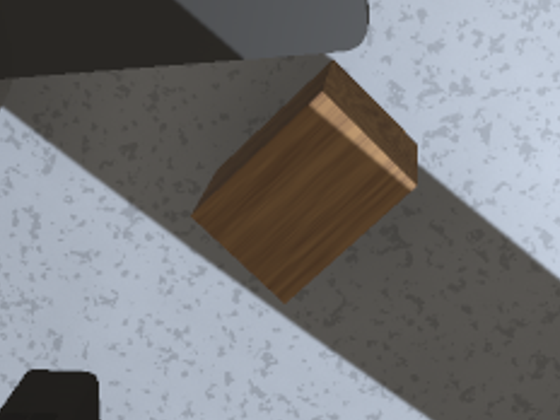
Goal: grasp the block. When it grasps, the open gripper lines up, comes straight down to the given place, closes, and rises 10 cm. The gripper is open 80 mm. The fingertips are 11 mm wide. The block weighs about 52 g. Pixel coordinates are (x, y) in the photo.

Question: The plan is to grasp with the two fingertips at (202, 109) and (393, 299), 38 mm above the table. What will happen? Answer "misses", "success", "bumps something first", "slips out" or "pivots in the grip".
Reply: success
